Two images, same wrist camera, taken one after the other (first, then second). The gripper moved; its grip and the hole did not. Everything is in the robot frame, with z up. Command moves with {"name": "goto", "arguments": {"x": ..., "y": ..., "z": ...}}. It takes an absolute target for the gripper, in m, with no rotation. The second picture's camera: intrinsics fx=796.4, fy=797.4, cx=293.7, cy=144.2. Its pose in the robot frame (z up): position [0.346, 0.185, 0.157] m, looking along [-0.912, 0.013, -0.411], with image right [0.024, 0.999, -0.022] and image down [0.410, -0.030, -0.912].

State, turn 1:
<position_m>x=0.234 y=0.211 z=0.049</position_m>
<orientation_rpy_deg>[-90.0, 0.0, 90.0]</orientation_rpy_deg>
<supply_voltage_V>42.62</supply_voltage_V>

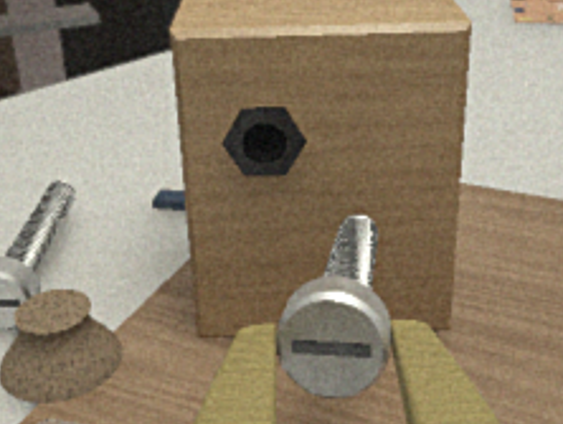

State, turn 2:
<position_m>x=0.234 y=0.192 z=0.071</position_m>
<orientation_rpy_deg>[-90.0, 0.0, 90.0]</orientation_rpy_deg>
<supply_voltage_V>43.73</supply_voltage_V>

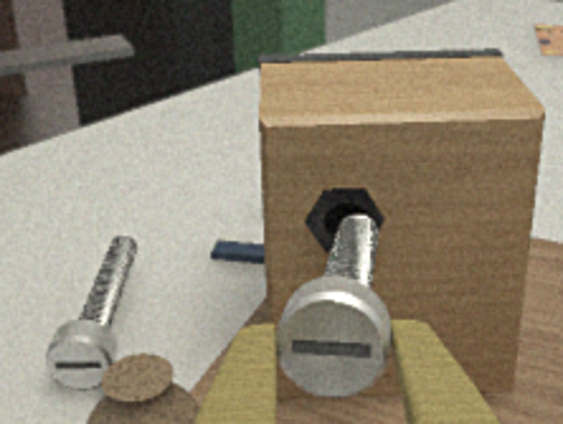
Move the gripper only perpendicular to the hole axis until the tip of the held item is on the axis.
{"name": "goto", "arguments": {"x": 0.234, "y": 0.189, "z": 0.072}}
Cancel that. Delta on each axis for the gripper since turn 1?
x=0.000 y=-0.019 z=0.022
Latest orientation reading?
[-90.0, 0.0, 90.0]
